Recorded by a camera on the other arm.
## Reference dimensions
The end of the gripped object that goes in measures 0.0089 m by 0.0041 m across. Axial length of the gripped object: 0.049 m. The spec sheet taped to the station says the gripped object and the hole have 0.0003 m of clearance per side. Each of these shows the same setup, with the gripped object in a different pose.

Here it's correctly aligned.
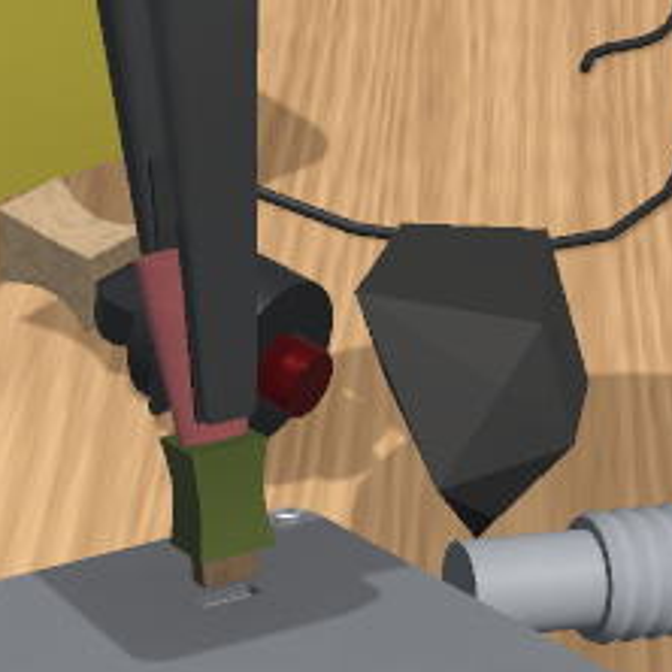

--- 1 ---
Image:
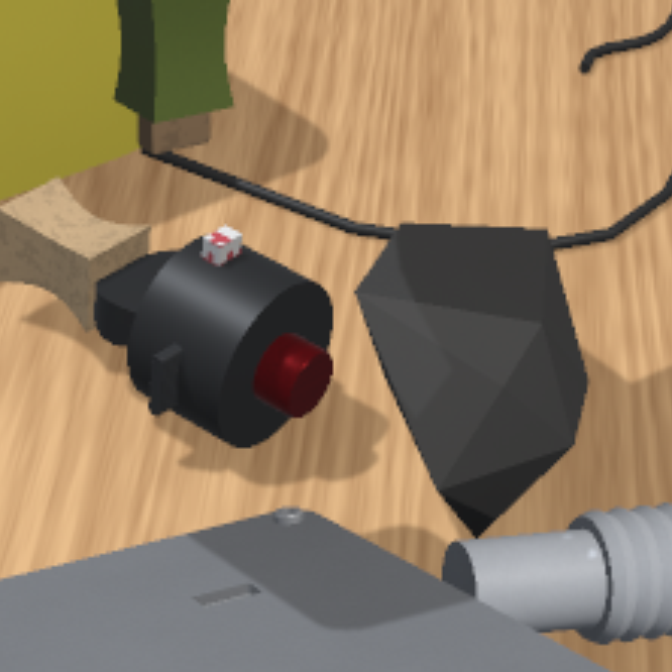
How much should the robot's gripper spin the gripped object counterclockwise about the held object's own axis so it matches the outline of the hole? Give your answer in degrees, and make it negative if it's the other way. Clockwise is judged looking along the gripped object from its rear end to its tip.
-4.0
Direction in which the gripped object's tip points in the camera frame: [0.03, 0.81, 0.58]

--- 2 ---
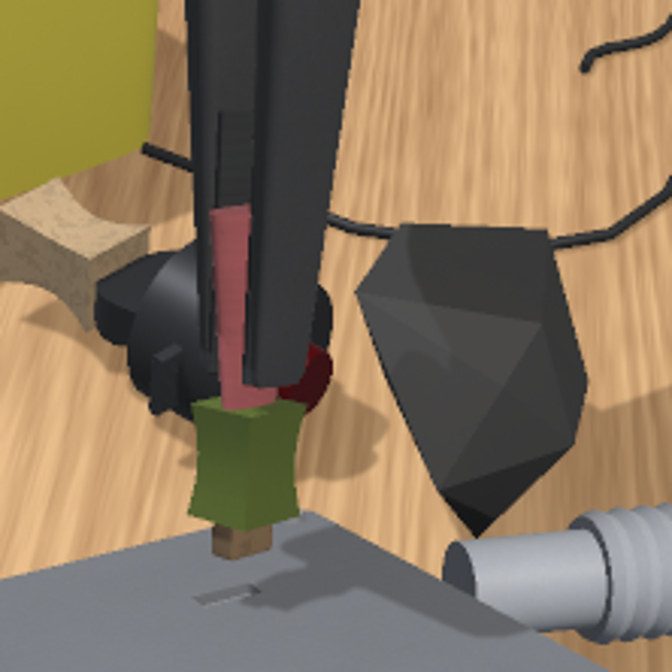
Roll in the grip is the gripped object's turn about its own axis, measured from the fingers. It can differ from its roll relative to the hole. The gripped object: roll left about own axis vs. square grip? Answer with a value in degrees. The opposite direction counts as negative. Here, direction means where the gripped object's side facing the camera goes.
-14.0
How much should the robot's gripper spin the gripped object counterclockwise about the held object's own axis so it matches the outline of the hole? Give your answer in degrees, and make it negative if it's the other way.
-22.3
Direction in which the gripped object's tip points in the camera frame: [-0.03, 0.93, 0.38]

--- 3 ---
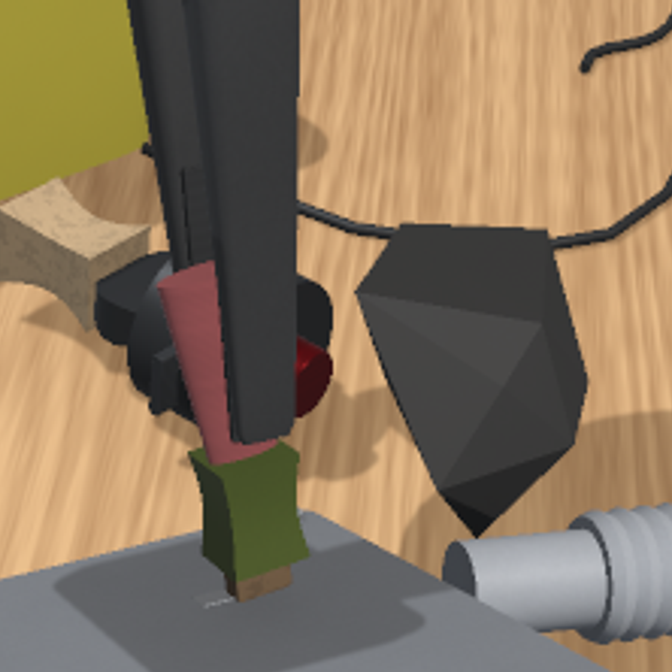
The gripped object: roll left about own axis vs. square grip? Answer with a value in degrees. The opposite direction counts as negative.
0.3
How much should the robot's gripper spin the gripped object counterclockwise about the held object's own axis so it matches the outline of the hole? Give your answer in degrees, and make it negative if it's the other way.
0.0
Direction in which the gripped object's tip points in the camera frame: [0.14, 0.84, 0.53]

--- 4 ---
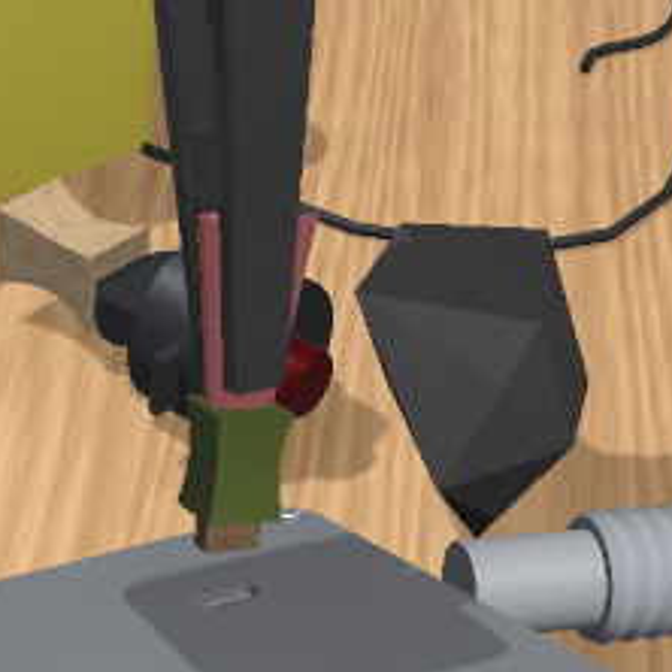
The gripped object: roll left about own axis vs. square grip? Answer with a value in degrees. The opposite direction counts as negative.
1.0
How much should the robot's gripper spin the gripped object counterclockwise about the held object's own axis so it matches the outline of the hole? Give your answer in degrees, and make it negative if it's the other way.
0.0
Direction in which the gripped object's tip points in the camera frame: [-0.07, 0.90, 0.43]

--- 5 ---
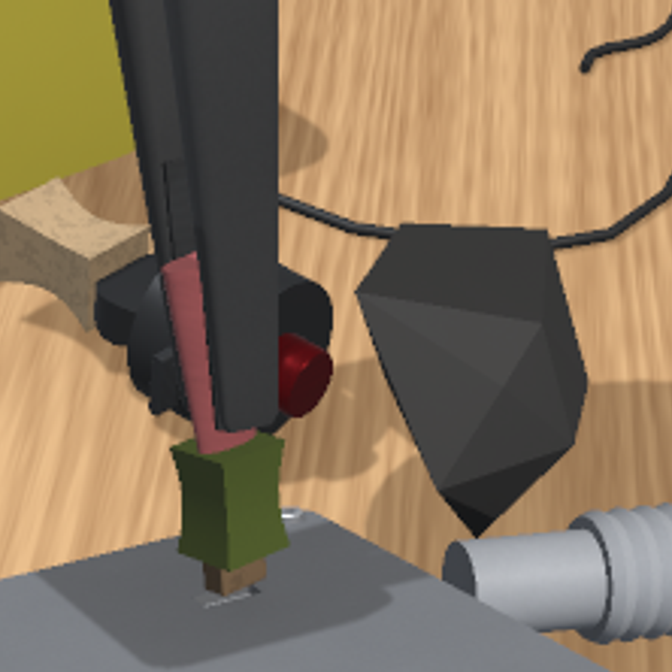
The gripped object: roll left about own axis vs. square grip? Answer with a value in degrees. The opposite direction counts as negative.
-16.7
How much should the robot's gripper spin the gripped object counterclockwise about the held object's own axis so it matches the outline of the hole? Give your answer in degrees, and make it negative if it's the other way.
-16.7
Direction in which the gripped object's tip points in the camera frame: [0.08, 0.88, 0.47]

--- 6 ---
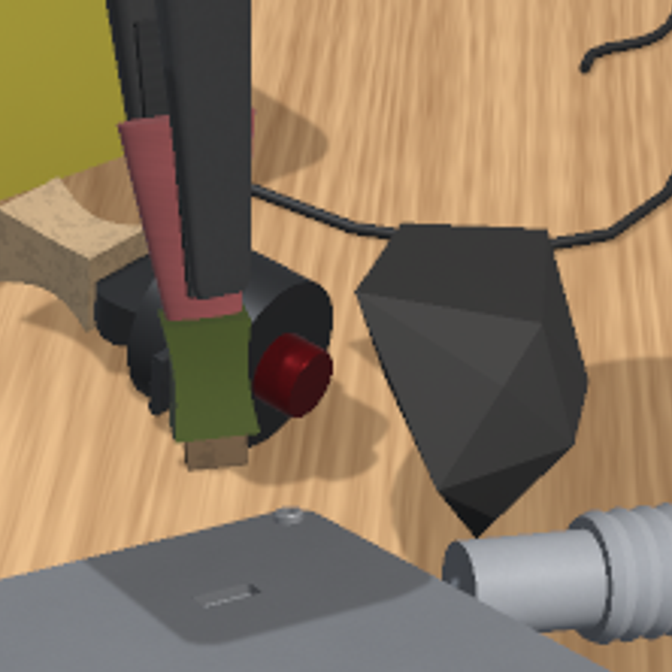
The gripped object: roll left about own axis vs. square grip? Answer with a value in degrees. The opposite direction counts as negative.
20.1
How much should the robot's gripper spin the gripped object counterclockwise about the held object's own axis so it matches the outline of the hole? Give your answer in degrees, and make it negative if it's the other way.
20.1
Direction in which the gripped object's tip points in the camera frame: [0.10, 0.90, 0.42]

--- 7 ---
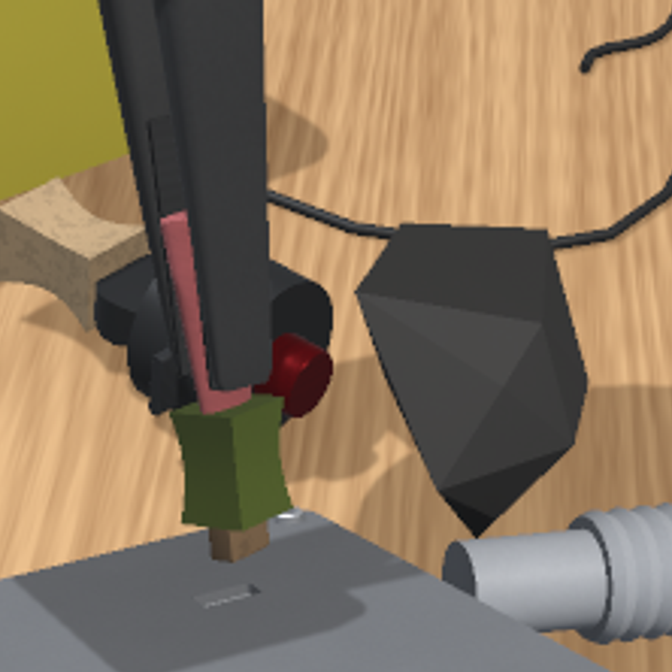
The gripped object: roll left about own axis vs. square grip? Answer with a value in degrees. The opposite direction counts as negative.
-26.3
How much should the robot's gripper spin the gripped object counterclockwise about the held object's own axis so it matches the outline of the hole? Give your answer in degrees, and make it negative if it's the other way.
-26.3
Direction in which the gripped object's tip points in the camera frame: [0.11, 0.92, 0.37]
